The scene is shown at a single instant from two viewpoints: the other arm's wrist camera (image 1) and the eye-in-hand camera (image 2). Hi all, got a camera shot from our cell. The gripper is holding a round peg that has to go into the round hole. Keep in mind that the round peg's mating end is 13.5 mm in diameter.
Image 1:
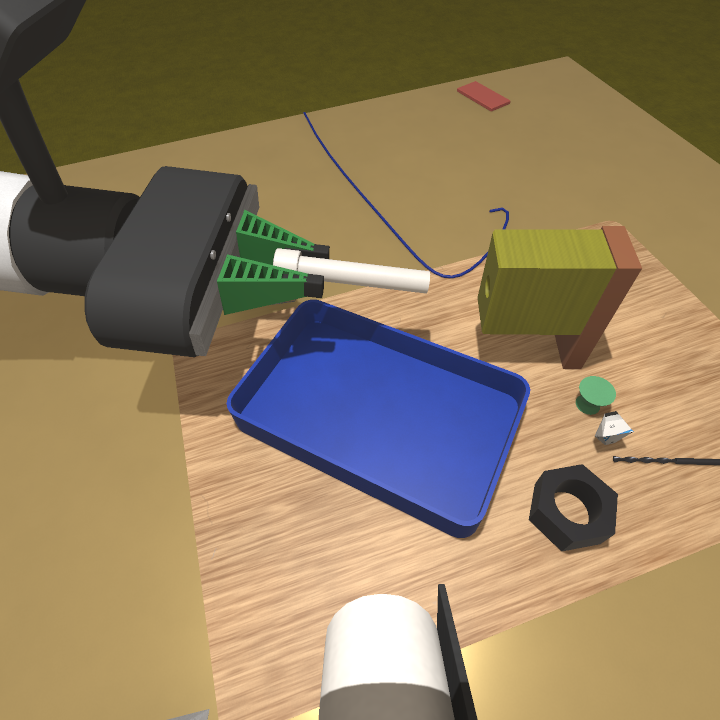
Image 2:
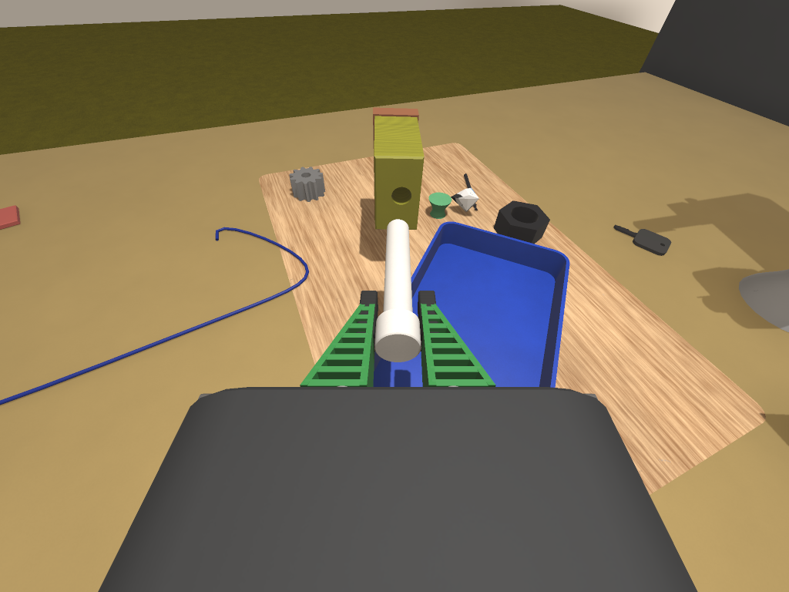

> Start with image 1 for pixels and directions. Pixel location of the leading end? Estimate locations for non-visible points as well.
(428, 282)
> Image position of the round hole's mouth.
(487, 286)
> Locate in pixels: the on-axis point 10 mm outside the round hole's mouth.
(470, 286)
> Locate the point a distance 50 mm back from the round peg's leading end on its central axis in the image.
(346, 272)
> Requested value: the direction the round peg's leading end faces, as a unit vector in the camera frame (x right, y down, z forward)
[0.99, 0.12, 0.01]
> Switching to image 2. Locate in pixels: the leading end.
(397, 229)
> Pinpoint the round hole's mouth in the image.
(401, 196)
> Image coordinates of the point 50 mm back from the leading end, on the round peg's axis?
(397, 281)
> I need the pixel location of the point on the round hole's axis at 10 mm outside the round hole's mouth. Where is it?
(402, 204)
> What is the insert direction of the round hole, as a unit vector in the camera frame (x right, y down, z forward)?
[-0.04, -0.76, 0.65]
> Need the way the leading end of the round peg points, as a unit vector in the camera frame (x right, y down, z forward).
[0.00, -0.68, 0.74]
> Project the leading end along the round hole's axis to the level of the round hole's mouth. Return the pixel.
(395, 196)
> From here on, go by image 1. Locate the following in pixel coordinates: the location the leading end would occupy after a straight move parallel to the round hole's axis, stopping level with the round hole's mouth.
(486, 282)
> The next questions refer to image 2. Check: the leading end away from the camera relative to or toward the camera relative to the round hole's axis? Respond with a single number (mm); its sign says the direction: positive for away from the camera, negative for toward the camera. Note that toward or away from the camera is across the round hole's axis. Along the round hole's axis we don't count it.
+0.1
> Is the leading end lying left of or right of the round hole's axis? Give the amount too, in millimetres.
left, 3.8 mm
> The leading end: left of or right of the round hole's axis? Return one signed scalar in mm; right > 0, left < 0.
-3.8
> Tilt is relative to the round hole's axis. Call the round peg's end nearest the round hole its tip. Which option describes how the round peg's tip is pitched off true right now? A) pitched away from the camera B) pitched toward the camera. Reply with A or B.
A
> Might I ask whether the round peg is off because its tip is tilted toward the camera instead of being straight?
No
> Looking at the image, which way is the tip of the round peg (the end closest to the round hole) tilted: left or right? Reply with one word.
right
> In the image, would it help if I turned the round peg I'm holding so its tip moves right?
No
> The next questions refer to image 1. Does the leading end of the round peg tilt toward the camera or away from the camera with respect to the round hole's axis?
away
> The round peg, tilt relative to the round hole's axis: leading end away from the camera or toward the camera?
away
